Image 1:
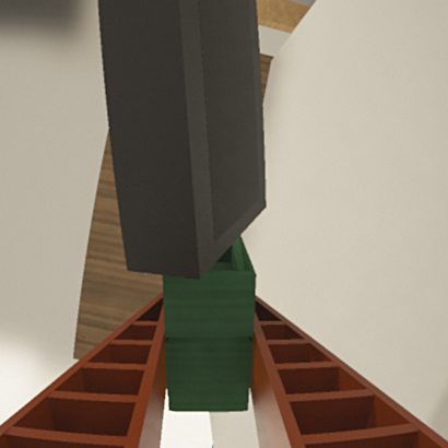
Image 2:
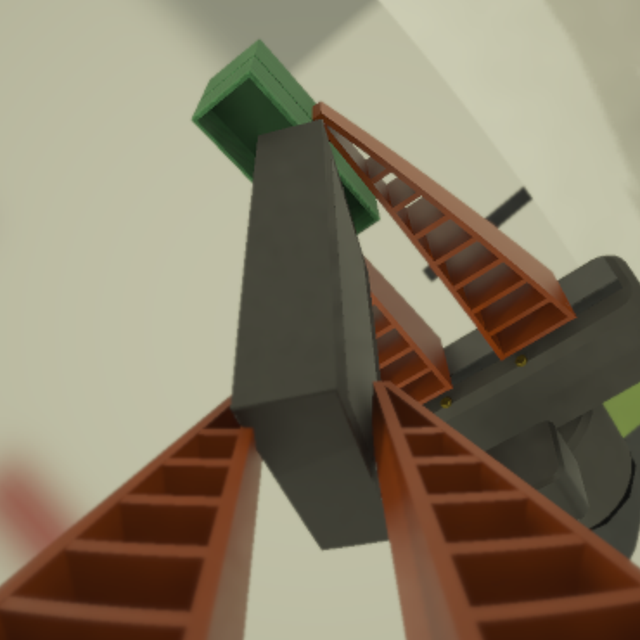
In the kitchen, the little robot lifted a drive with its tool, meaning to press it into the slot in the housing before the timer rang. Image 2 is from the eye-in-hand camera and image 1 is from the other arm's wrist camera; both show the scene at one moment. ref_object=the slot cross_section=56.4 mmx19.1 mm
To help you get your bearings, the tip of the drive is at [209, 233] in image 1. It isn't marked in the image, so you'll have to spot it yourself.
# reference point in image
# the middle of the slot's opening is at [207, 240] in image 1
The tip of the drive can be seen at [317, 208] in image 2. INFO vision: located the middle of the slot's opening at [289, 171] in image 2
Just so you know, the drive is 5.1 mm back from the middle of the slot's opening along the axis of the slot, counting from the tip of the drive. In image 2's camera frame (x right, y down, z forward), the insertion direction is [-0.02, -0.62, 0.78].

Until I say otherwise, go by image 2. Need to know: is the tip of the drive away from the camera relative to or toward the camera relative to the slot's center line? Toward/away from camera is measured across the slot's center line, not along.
away
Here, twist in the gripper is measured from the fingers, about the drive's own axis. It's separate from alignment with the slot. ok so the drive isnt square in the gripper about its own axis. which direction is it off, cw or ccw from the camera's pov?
ccw
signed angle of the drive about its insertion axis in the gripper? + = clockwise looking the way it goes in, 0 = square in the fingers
-15.9°
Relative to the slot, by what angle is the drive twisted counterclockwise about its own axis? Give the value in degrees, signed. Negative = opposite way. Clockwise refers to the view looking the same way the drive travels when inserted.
-22.9
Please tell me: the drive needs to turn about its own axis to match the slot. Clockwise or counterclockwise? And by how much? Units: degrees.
counterclockwise, 22.9 degrees
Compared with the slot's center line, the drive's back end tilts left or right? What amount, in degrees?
right, 0.3 degrees
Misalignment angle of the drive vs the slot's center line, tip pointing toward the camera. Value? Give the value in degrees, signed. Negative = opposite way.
+6.6
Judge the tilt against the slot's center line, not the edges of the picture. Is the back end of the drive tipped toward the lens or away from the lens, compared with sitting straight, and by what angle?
Away from the lens, 6.6°
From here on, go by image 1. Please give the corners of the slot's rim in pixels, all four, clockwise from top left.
[180, 221], [232, 221], [250, 271], [168, 271]
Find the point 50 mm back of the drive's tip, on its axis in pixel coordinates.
[196, 40]
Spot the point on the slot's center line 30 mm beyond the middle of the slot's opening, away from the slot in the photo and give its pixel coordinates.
[207, 138]
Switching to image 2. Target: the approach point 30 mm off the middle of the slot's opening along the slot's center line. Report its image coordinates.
[286, 222]
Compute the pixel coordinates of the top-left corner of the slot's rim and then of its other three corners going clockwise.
[196, 120], [249, 77], [374, 219], [324, 254]
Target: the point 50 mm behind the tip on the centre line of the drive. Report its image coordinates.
[322, 334]
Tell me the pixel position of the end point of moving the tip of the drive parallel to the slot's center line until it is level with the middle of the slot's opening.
[317, 200]
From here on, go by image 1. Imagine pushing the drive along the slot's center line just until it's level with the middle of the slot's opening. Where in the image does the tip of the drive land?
[209, 252]
